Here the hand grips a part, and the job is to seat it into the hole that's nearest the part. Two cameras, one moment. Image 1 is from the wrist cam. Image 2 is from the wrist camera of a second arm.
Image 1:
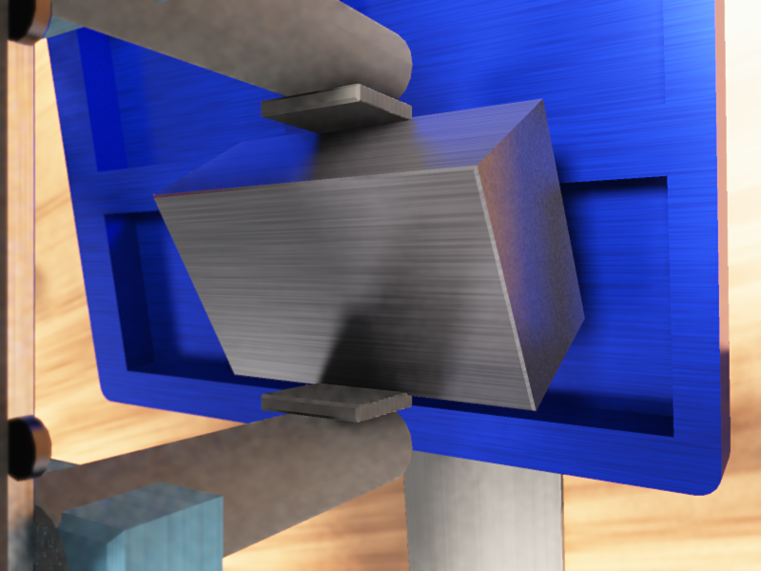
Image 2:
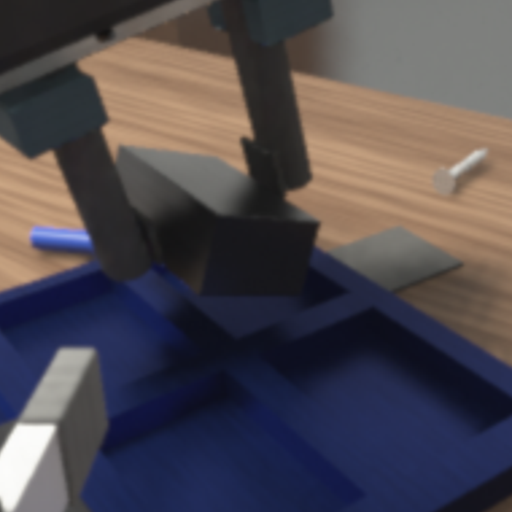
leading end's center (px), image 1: [401, 222]
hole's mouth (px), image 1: [485, 304]
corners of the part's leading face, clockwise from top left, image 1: [243, 140], [543, 97], [585, 316], [307, 305]
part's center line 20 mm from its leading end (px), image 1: [341, 281]
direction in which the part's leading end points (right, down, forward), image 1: [0.50, -0.51, 0.70]
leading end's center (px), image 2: [200, 256]
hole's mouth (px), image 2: [239, 273]
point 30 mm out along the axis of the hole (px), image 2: [232, 190]
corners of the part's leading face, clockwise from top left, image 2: [105, 218], [201, 224], [300, 296], [198, 296]
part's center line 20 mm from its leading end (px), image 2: [214, 194]
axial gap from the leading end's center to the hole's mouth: 16 mm
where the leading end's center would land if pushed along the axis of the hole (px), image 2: [205, 299]
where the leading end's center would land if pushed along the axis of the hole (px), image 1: [443, 213]

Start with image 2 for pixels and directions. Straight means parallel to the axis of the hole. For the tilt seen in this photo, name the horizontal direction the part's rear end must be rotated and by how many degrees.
Left, 19°

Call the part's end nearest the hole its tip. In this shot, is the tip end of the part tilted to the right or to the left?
It's tilted to the left.

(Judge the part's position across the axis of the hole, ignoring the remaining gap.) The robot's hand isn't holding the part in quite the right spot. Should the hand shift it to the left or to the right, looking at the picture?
It should shift it to the right.

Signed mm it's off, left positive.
12 mm

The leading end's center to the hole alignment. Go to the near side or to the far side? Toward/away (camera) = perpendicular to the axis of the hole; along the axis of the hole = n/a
far side

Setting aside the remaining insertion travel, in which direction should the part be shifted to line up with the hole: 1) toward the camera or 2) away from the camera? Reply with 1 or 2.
2

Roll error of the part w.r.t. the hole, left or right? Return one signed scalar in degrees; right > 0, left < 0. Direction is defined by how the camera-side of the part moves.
1

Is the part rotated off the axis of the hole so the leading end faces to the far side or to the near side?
near side

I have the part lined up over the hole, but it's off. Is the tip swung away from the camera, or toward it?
Toward the camera.
